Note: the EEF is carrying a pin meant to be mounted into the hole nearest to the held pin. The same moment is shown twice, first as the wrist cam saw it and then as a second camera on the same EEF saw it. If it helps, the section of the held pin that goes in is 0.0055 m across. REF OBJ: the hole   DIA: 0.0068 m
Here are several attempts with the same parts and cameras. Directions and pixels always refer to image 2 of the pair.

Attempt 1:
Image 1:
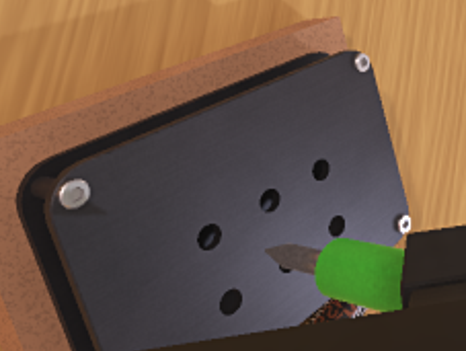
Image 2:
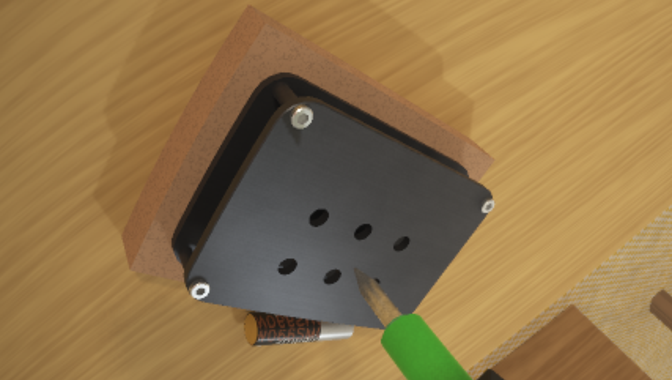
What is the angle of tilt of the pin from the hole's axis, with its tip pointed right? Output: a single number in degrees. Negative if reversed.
0
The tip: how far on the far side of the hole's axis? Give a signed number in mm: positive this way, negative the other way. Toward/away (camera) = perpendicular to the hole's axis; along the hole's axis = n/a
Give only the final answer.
0.0
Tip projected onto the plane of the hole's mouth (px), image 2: [318, 217]

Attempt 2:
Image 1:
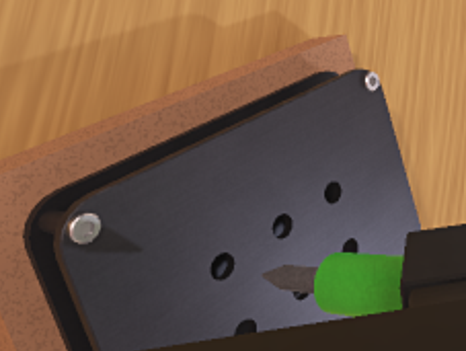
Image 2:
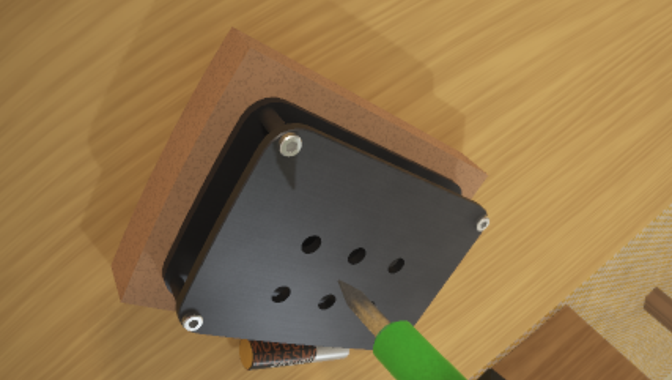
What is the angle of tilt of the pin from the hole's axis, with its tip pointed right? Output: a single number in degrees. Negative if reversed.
-4
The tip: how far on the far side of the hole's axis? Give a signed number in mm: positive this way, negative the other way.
-1.1
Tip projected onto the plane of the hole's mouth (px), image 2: [310, 241]

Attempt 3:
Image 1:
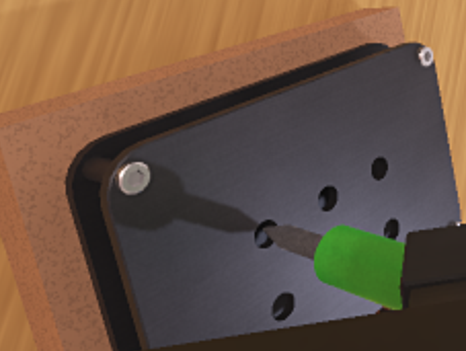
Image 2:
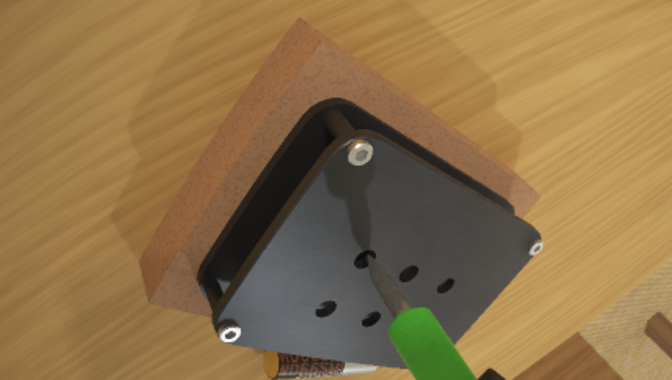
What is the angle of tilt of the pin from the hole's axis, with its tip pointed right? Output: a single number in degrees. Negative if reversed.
3
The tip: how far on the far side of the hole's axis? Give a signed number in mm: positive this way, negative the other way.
-1.0
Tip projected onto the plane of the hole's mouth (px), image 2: [367, 255]

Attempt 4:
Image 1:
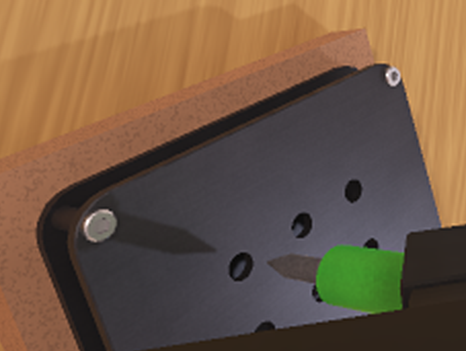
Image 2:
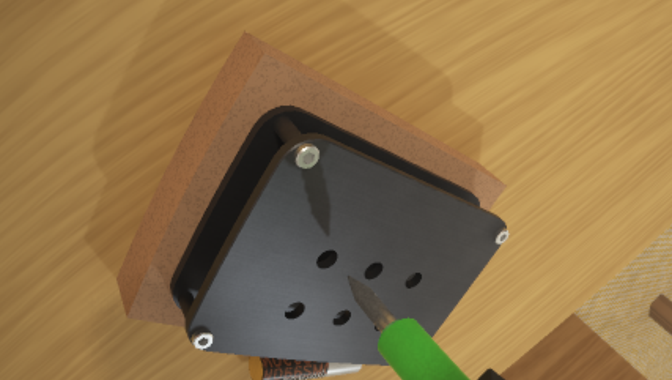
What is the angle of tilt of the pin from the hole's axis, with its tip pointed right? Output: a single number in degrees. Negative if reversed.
-1
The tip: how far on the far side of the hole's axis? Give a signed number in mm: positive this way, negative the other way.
1.6
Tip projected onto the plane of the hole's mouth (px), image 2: [334, 258]
